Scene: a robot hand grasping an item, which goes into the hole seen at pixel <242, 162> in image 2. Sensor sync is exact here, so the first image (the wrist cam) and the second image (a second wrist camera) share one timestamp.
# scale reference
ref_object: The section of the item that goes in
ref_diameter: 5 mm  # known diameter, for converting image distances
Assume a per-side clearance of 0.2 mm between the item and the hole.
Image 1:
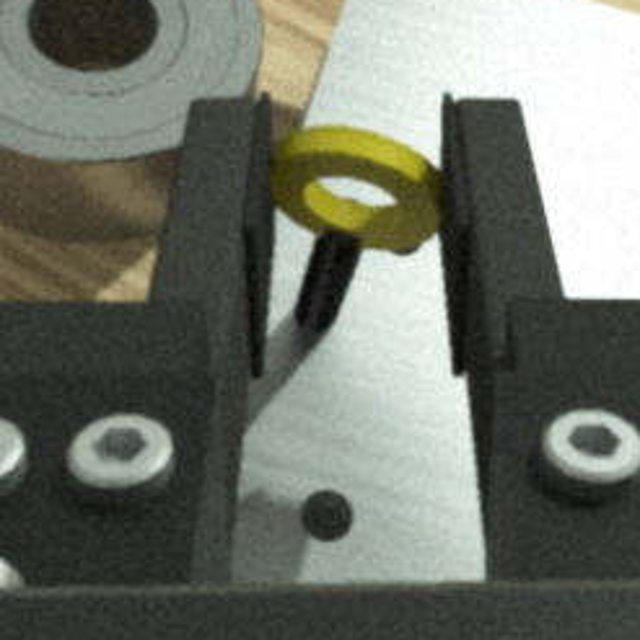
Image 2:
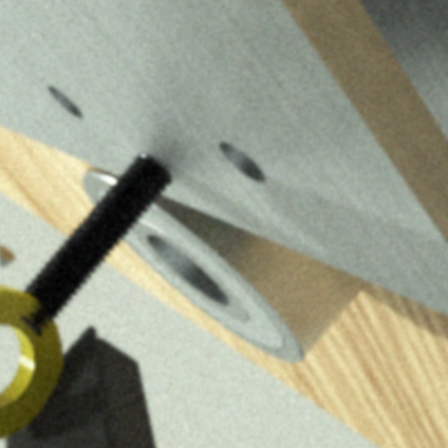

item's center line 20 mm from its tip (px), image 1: (343, 231)
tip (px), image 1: (315, 313)
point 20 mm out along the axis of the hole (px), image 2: (98, 328)
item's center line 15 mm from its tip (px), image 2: (68, 270)

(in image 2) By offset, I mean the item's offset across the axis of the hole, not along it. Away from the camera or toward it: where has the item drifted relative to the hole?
Away from it

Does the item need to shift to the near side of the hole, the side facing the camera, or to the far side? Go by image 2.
near

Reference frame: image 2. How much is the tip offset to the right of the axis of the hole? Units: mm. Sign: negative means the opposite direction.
-6

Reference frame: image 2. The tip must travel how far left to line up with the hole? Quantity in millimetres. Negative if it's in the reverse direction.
-6

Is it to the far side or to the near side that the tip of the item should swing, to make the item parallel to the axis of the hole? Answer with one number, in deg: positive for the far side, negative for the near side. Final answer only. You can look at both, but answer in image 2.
-5.1

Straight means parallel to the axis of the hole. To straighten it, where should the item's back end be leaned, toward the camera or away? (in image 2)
It should be leaned away from the camera.

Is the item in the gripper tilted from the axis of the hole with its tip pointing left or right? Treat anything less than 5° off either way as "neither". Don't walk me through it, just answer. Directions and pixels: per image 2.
neither
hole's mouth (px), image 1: (327, 515)
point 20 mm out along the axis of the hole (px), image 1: (356, 434)
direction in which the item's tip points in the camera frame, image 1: [-0.18, 0.51, 0.84]
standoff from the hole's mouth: 1 mm
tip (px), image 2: (155, 167)
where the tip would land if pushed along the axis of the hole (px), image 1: (314, 315)
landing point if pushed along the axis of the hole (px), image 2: (158, 164)

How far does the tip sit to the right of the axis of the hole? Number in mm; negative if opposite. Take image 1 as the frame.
-7

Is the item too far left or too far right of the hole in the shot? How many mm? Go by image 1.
Left, 7 mm
